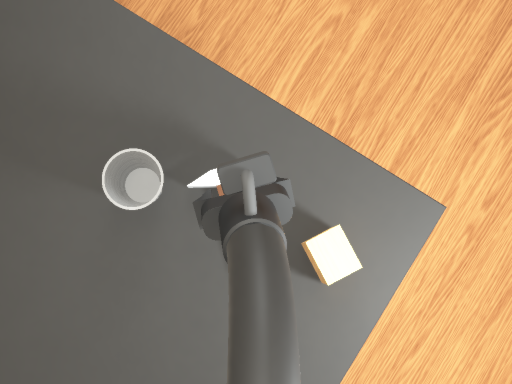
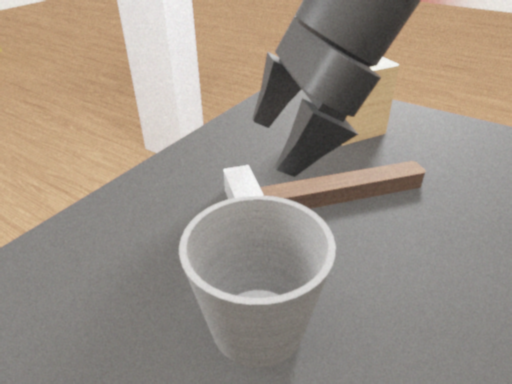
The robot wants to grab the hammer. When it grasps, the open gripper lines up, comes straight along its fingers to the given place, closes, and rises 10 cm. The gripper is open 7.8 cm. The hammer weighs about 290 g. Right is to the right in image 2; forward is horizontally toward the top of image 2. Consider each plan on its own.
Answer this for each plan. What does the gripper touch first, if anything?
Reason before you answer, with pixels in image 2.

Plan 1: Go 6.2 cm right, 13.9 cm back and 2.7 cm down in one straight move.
Path of the gripper's tip: [271, 146] to [381, 301]
Height above the table: 4.8 cm to 2.1 cm
Nothing is in the way.
Answer: Nothing

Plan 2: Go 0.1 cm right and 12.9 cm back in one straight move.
Path of the gripper's tip: [271, 146] to [279, 257]
Height above the table: 4.8 cm to 4.8 cm
After 6.0 cm, a finger hits the cup at [297, 204].
Answer: The cup

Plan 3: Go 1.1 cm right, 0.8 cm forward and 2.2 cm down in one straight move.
Path of the gripper's tip: [271, 146] to [282, 163]
Height above the table: 4.8 cm to 2.6 cm
Nothing is in the way.
Answer: Nothing

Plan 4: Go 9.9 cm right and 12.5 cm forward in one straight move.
Path of the gripper's tip: [271, 146] to [359, 87]
Height above the table: 4.8 cm to 4.8 cm
After 6.4 cm, a finger hits the block at [328, 64].
Answer: The block
